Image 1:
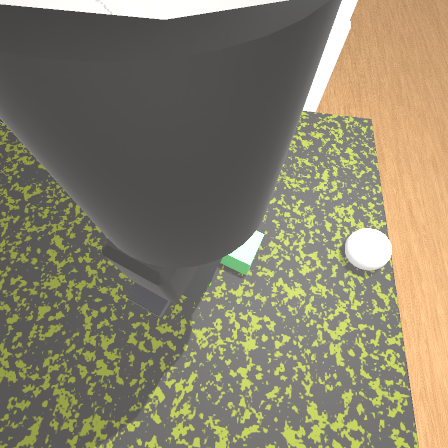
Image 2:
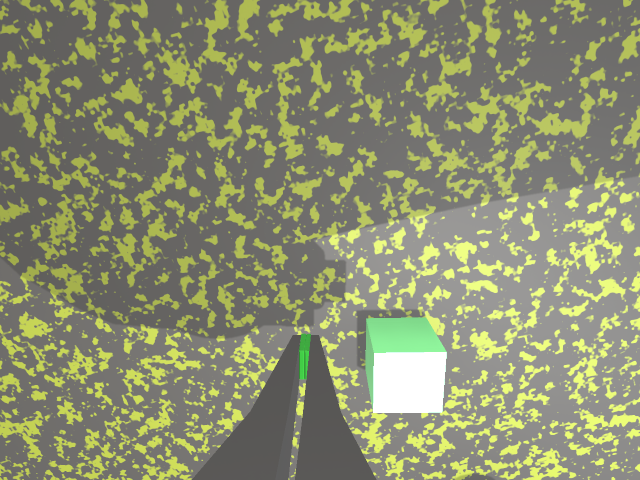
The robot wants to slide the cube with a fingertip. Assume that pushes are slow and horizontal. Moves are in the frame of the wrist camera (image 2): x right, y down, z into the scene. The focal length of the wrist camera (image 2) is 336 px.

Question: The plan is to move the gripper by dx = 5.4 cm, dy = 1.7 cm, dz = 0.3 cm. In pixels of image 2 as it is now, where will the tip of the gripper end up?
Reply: [410, 377]

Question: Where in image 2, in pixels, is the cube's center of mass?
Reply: [401, 362]

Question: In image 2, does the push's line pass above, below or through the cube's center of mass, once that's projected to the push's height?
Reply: Through it

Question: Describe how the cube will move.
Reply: It slides along with almost no turn.

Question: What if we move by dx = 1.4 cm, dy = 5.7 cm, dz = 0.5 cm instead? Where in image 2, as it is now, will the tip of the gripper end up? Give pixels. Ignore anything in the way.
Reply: [333, 453]

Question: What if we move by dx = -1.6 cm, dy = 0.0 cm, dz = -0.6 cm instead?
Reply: [272, 350]
